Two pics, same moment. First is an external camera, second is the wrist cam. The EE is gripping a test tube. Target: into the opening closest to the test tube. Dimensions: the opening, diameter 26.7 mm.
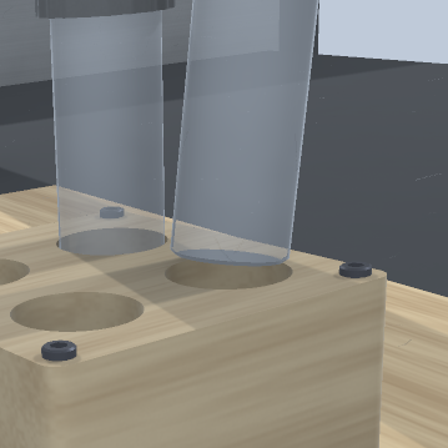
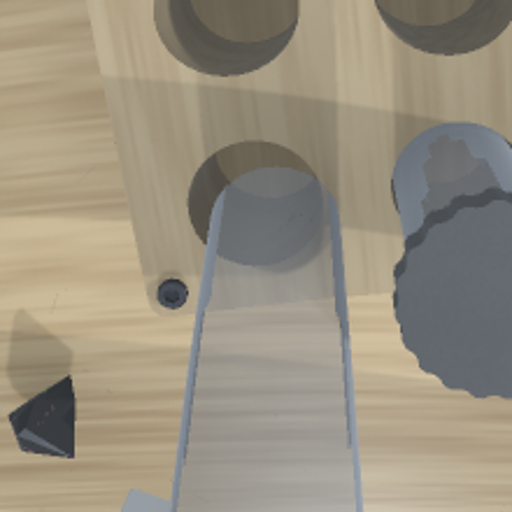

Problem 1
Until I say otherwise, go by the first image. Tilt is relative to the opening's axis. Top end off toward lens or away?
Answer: away
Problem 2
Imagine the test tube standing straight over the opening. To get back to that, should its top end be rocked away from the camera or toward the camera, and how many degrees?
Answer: Toward the camera, 7 degrees.
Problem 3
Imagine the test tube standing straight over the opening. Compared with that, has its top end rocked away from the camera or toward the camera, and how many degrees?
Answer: Away from the camera, 7 degrees.
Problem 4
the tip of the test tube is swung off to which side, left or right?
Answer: left
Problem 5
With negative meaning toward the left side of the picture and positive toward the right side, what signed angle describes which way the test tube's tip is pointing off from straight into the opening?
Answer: -5°
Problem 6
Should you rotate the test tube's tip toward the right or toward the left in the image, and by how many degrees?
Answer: Toward the right, 5°
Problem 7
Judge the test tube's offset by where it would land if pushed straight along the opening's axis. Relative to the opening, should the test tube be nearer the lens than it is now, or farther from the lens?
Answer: Nearer
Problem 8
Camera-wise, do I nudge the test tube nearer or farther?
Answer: nearer
